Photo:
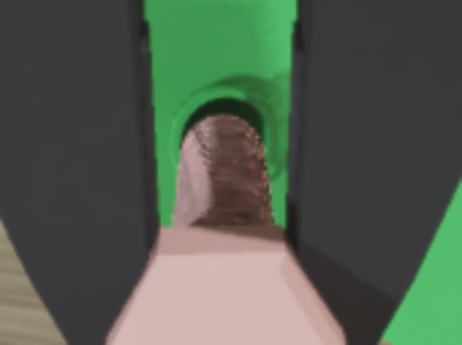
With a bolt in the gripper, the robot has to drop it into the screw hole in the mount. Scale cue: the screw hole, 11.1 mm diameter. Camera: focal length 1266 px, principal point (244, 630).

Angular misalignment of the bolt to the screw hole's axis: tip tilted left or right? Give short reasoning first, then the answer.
Tip at (223, 157)
50 mm back along its center line: (224, 296)
If it were straight, that would be at (266, 292)
The difference has a component of 41.3 px left
At about 12.03 px/mm, that's 41.3 / 12.03 = 3.4 mm
Its back end leans asin(3.4 / 50) = 4° that way, so its tip points right
Final answer: Right

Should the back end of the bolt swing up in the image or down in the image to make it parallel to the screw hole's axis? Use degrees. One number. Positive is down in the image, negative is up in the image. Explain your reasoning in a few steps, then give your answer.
Tip at (223, 157)
50 mm back along its center line: (224, 296)
If it were straight, that would be at (266, 292)
The difference has a component of 2.8 px down in the image
At about 11.89 px/mm, that's 2.8 / 11.89 = 0.2 mm
Its back end leans asin(0.2 / 50) = 0° that way
Final answer: 0
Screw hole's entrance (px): (226, 146)
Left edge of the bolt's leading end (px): (181, 158)
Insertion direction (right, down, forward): [-0.09, -0.54, 0.84]
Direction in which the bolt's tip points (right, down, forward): [-0.02, -0.54, 0.84]

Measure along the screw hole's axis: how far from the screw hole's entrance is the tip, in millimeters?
Hard to tell from nearly end-on: roughly 0 to 16 mm. A look from the side would help.
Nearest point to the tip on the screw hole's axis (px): (229, 156)
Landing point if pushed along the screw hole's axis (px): (219, 147)
